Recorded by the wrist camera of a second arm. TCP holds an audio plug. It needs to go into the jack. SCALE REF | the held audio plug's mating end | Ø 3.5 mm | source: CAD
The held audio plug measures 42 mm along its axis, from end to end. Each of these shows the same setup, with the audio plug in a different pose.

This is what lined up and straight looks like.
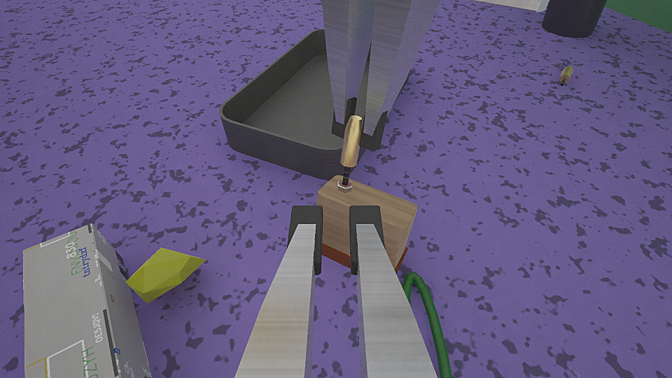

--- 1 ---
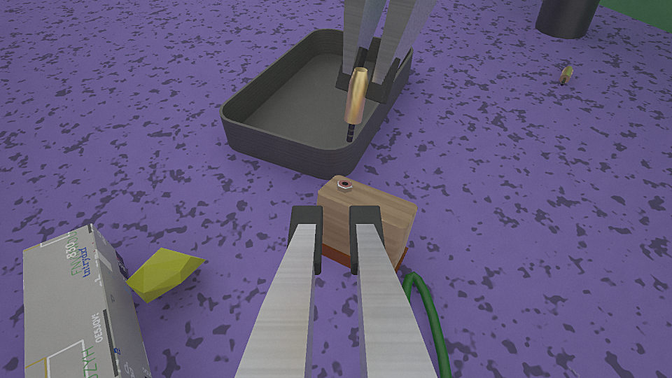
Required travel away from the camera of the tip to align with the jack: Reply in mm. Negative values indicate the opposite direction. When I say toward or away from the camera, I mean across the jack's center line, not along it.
-4.0
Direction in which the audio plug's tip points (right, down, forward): [-0.11, 0.76, 0.64]

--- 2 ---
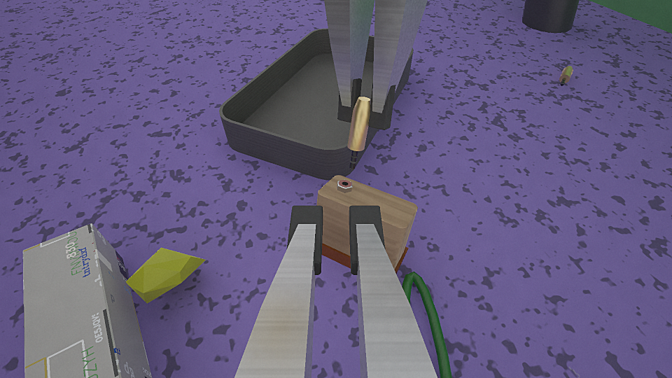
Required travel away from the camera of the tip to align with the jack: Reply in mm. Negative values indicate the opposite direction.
0.2
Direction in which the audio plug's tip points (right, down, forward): [-0.12, 0.82, 0.55]

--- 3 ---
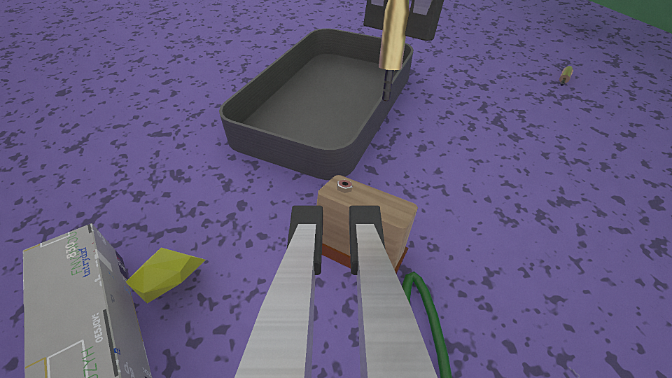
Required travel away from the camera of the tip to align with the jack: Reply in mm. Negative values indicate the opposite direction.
24.0
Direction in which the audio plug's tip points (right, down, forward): [-0.05, 0.86, 0.51]

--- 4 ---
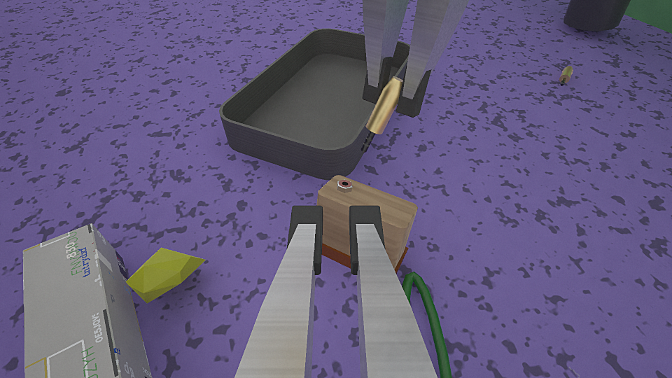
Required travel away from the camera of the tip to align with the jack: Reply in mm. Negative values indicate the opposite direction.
5.9
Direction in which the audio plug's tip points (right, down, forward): [-0.37, 0.78, 0.51]

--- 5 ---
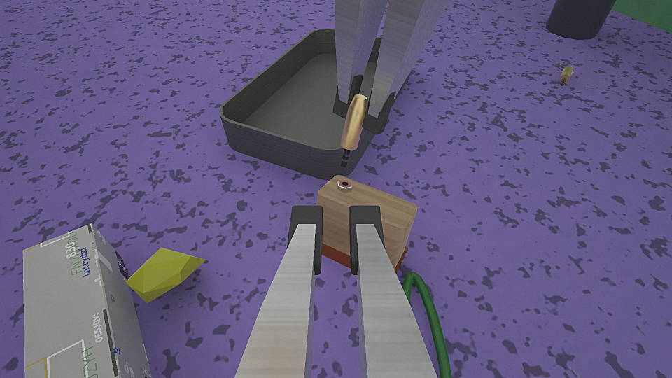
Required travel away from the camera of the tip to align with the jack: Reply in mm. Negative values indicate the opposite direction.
4.5
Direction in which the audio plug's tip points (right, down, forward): [-0.19, 0.79, 0.59]

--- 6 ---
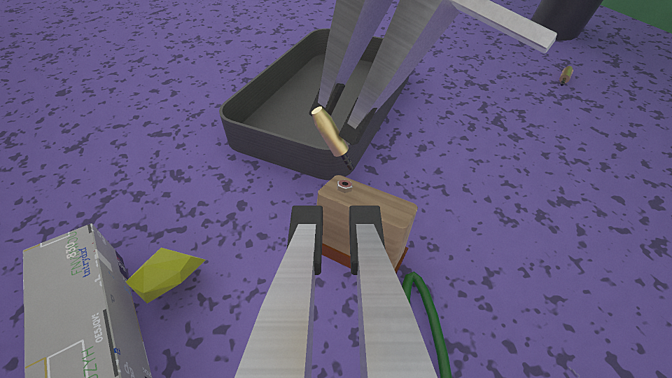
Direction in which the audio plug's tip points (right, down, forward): [0.46, 0.69, 0.56]
